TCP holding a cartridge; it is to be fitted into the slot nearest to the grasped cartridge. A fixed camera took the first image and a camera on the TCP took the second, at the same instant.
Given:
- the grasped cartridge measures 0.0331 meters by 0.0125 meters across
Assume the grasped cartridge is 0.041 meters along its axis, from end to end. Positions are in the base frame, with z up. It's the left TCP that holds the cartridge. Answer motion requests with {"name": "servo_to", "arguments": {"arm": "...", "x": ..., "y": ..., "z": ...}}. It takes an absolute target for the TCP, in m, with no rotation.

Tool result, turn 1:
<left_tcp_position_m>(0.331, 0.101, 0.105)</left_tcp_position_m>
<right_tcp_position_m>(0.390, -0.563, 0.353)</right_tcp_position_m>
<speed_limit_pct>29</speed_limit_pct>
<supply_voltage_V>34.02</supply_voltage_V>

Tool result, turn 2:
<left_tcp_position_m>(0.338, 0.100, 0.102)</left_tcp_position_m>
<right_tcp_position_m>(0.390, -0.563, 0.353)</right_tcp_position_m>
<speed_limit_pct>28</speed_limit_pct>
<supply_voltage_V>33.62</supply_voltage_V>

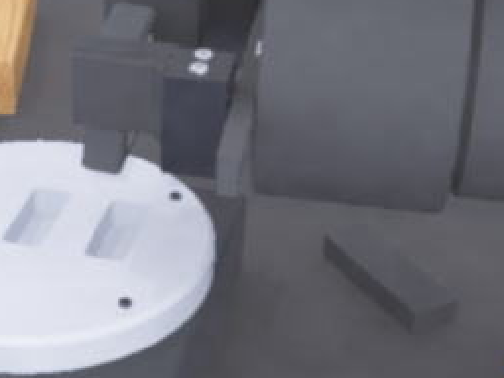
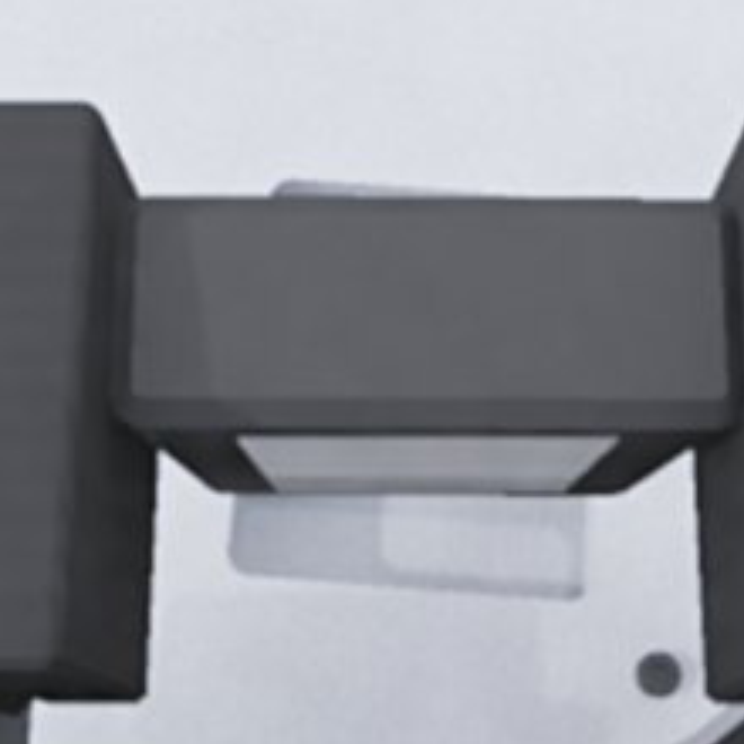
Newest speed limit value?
28%
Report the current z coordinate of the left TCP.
0.102 m
